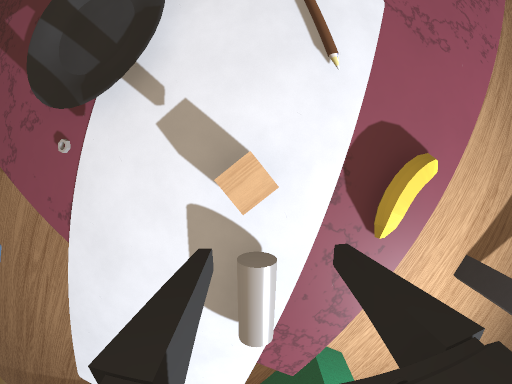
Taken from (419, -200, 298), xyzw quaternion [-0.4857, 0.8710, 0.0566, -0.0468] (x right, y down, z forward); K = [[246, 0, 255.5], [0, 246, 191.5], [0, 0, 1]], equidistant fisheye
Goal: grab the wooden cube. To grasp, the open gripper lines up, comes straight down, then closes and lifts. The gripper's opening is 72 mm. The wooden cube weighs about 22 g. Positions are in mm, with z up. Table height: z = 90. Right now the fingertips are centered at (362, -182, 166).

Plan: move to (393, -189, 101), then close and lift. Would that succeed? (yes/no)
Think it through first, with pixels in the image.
Open fingertips: (209, 191) and (297, 189)
Their height above the table: 11 mm
Way in: clear.
The fingers overlap it by 23 mm from their tips.
Width at the pads: 42 mm
Once gripped, the pads press on it about 15° from head-on.
Weight: about 22 g
Center of mass: (246, 181), 8 mm horizontally from the middle of where it's gripped
The pads can hold that.
Answer: yes

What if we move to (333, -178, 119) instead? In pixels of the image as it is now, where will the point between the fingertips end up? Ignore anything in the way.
(282, 263)

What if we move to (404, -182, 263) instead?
(203, 292)

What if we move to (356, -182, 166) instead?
(279, 264)

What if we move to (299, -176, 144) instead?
(305, 311)

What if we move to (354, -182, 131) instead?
(275, 247)

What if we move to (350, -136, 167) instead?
(221, 306)

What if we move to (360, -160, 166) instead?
(243, 277)

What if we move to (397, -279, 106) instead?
(345, 130)
